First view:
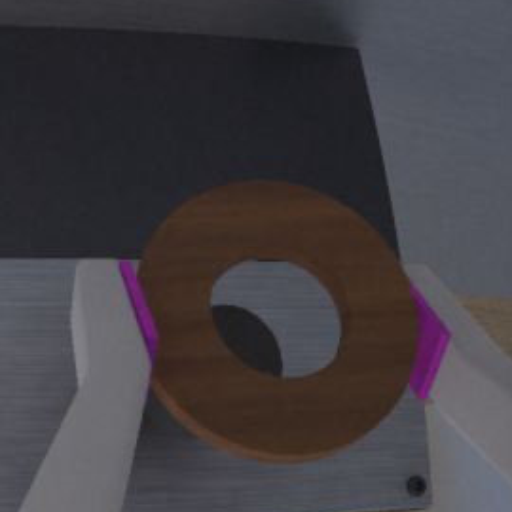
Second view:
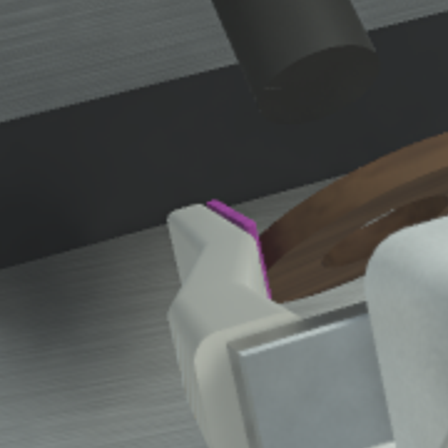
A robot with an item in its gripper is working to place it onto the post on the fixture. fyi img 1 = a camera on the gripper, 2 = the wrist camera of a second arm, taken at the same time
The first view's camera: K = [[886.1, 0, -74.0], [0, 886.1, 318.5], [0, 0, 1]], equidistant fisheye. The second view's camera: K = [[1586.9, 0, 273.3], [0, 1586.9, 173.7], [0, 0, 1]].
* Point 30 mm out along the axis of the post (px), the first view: [282, 323]
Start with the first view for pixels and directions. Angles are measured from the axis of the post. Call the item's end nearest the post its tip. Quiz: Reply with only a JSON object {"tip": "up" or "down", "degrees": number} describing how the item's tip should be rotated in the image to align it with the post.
{"tip": "up", "degrees": 9.0}
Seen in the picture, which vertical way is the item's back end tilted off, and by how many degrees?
Up, 9.0°
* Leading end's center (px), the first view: [273, 321]
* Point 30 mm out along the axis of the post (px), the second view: [381, 219]
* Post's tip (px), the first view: [228, 361]
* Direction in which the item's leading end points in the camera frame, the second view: [-0.44, -0.85, 0.28]
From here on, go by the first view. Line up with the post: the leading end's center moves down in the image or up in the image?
Down
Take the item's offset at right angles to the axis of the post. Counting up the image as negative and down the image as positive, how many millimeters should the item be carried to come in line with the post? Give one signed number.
+1.5 mm
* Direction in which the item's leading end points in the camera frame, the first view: [0.11, 0.41, 0.91]
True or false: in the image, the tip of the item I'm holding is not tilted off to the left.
True
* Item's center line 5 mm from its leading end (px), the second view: [383, 228]
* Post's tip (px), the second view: [319, 86]
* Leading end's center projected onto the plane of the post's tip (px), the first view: [228, 354]
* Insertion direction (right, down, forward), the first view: [0.00, 0.26, 0.96]
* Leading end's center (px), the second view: [371, 204]
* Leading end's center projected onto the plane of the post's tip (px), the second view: [318, 90]
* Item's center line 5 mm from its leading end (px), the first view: [280, 310]
